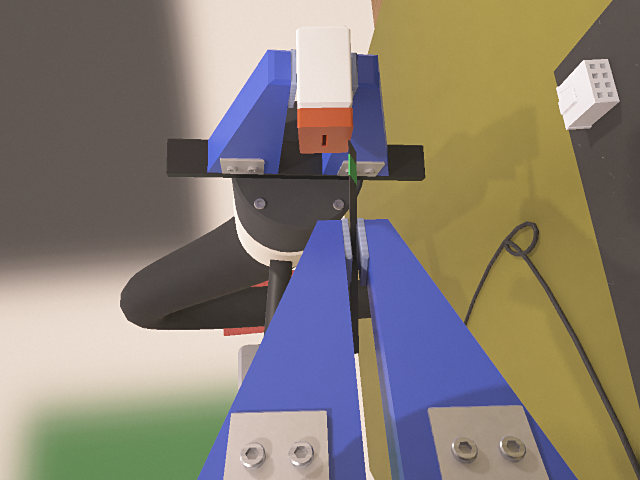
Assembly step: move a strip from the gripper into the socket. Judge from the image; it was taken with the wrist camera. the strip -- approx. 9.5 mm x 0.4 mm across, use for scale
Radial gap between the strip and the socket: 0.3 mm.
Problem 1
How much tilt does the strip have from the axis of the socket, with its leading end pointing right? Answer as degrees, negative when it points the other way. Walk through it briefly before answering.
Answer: Leading end at x=352, y=146
50 mm back along its center line: x=354, y=325
If it were straight, that would be at x=357, y=325
The difference has a component of 3.7 px left
At about 3.75 px/mm, that's 3.7 / 3.75 = 1.0 mm
Its back end leans asin(1.0 / 50) = 1° that way, so its leading end points right
So: +1
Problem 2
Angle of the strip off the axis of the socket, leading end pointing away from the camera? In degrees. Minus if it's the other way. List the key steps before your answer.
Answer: If it were straight, the strip would be seen about 73° from end-on
It's seen about 68° from end-on
Its back end leans 73 - 68 = 5° towards the camera, so its leading end points away from the camera
So: +5
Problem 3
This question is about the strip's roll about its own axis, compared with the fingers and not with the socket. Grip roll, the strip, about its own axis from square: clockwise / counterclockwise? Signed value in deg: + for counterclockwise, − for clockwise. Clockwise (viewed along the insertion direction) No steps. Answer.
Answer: +16
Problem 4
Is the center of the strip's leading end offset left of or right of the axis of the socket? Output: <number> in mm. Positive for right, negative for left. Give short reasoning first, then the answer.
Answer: Leading end at x=352, y=146, socket at x=324, y=141
Gap along the axis ≈ 0.6 mm
Pushed straight in, it lands at x=352, y=144
Its miss has a component of 27.6 px right
Scale that way ≈ 3.59 px/mm
Offset = 27.6 / 3.59 = 7.7 mm
So: +7.7
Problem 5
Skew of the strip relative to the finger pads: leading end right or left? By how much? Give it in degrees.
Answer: 1 degree right
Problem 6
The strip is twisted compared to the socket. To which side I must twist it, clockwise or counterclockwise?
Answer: Clockwise
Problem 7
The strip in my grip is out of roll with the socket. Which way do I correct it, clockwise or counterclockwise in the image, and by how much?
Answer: Clockwise, by 16°.
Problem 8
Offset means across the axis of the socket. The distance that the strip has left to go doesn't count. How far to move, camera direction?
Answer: 4.1 mm toward the camera.
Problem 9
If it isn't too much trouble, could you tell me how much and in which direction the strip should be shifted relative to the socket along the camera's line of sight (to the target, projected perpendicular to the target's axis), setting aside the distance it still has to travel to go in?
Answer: 4.1 mm toward the camera
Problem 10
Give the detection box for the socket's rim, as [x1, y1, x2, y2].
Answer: [322, 135, 326, 146]
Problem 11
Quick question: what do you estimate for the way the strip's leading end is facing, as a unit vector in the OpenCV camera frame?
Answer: [0.00, -0.98, 0.20]
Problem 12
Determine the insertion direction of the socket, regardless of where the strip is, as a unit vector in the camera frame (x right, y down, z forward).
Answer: [-0.02, -0.99, 0.11]
